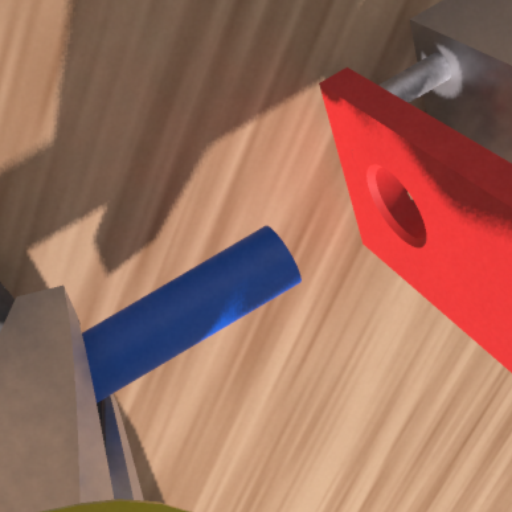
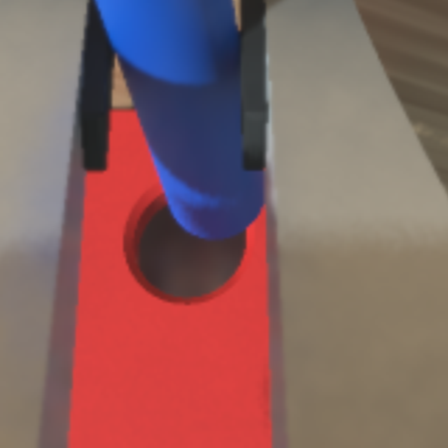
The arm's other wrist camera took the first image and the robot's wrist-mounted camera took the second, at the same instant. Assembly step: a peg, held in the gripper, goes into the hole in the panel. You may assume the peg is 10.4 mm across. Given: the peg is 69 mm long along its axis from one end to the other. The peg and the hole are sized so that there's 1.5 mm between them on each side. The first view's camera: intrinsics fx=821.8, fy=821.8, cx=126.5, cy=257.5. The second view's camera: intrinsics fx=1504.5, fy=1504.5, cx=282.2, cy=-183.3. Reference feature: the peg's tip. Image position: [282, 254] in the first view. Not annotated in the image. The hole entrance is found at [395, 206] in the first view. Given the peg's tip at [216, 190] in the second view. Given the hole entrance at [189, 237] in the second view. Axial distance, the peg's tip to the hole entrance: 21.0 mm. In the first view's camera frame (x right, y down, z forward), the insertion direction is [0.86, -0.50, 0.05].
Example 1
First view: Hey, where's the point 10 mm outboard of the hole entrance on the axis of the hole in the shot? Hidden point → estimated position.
[343, 237]
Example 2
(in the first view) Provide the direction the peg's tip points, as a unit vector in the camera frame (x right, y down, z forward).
[0.86, -0.50, 0.05]
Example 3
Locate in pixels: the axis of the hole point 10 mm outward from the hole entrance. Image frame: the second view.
[179, 210]
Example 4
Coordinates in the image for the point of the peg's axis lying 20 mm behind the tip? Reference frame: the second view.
[198, 120]
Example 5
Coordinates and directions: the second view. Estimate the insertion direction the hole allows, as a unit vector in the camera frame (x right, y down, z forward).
[0.05, 0.54, 0.84]
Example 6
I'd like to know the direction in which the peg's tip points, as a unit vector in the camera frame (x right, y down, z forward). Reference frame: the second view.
[0.05, 0.54, 0.84]
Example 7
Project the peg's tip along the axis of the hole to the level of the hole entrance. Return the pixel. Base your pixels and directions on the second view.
[232, 249]
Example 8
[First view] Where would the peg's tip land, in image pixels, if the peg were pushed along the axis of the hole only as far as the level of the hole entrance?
[396, 187]
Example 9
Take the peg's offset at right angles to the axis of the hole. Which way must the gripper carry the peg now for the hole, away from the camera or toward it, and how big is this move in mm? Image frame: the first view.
Away from the camera, 5 mm.
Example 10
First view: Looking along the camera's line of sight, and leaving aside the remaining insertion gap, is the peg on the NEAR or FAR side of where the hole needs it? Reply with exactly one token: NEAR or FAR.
NEAR
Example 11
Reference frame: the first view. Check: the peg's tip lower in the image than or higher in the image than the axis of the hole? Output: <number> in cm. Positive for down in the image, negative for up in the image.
-0.3
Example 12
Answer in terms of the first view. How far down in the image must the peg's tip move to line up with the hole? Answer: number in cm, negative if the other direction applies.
0.3
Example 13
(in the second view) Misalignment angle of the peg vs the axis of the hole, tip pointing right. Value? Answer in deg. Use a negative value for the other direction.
0.0
